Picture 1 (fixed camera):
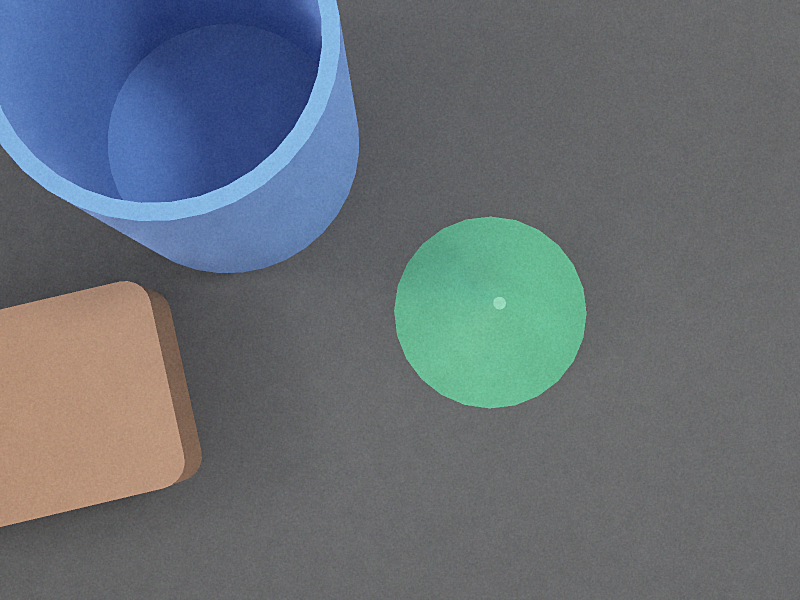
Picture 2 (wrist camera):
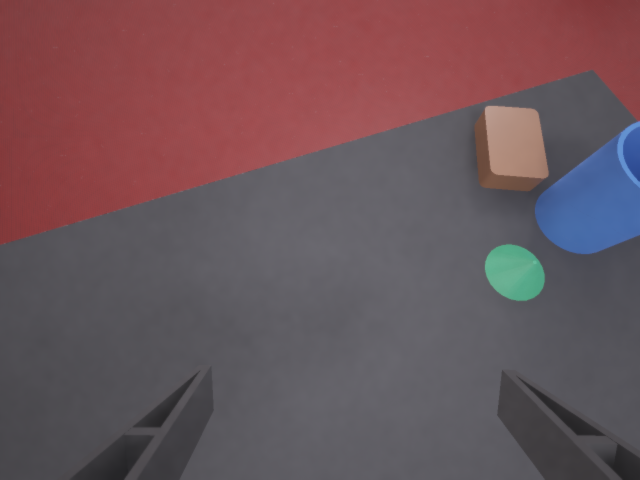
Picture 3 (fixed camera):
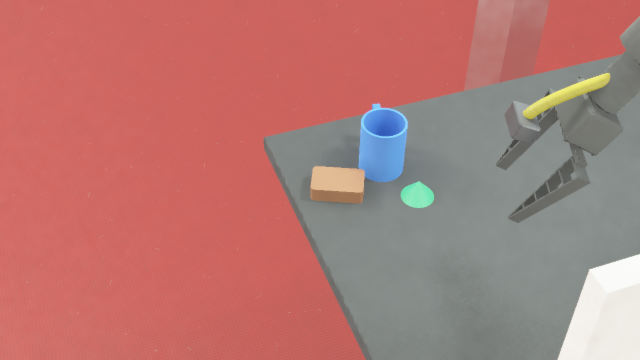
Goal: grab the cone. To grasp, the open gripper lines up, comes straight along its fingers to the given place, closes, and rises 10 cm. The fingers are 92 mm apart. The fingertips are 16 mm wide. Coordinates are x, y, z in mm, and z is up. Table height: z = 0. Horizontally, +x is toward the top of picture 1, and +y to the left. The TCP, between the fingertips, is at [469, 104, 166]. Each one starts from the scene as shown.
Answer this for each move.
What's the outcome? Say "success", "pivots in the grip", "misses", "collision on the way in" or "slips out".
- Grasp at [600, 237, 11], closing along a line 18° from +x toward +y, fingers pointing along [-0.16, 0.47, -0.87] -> slips out
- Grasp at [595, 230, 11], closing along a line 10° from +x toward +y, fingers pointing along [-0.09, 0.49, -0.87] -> slips out
